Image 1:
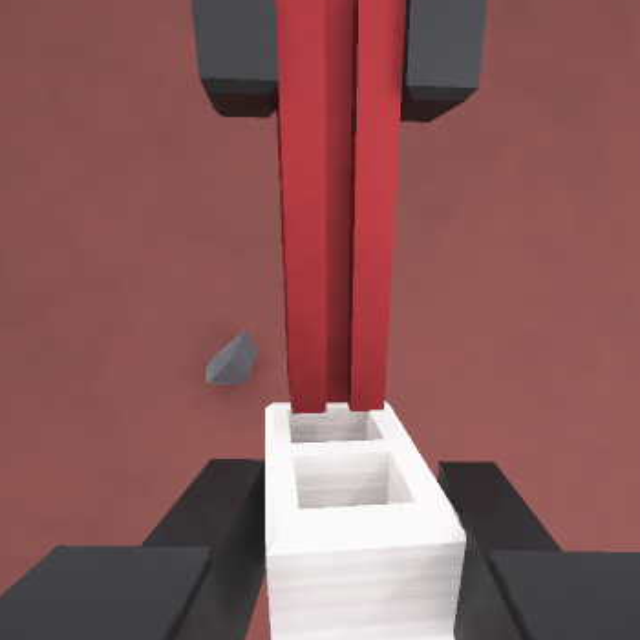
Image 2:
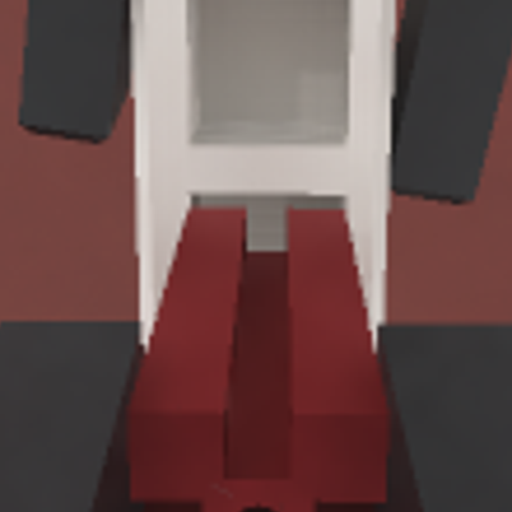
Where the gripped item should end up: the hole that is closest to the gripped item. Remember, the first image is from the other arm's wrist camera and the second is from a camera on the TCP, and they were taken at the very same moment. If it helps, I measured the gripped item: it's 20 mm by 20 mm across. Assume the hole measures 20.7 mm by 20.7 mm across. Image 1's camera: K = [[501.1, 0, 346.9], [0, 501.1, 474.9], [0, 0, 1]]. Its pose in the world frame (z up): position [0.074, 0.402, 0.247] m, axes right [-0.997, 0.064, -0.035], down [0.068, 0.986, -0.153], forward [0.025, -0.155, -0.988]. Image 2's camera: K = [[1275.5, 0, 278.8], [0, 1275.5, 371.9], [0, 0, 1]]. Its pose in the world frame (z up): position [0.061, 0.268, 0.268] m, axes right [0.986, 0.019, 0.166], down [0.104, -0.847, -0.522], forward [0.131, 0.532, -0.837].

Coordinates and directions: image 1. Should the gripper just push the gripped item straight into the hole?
Yes. It's lined up and straight, so push it straight in.

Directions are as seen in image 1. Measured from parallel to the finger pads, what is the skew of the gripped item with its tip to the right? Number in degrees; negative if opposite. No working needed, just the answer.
-1
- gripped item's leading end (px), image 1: [333, 396]
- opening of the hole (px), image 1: [332, 423]
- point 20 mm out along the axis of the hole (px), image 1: [333, 338]
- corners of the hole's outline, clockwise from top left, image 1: [287, 409], [367, 407], [384, 439], [291, 443]
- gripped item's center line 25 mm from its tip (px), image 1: [333, 281]
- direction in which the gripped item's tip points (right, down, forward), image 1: [-0.02, 0.88, 0.48]
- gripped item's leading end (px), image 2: [266, 283]
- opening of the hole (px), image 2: [267, 269]
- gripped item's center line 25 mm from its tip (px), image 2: [264, 346]
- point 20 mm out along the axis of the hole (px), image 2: [264, 314]
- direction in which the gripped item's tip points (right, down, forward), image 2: [0.00, -0.35, 0.94]
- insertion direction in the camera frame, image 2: [0.01, -0.35, 0.94]
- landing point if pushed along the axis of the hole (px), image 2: [267, 269]
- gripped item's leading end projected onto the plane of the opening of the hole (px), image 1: [332, 423]

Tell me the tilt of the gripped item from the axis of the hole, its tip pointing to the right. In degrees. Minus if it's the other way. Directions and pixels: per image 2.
0
